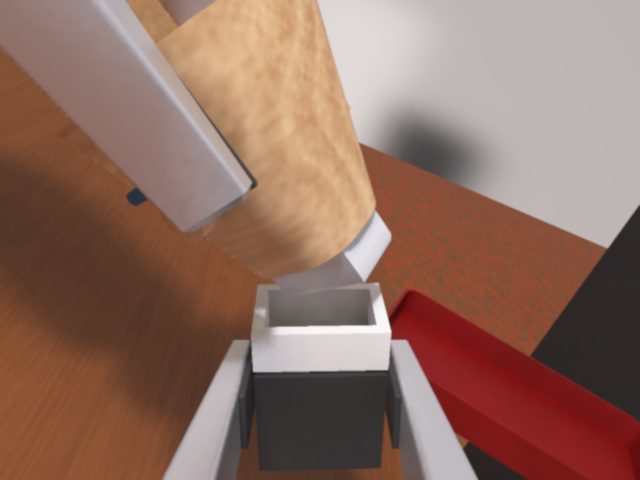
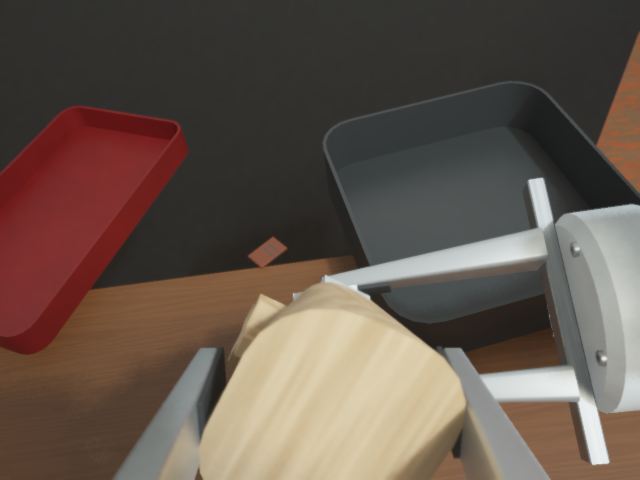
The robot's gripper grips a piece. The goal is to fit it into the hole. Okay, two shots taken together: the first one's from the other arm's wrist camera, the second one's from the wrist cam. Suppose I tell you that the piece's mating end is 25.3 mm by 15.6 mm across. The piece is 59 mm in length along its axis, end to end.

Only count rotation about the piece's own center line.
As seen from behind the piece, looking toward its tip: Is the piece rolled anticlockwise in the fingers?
No
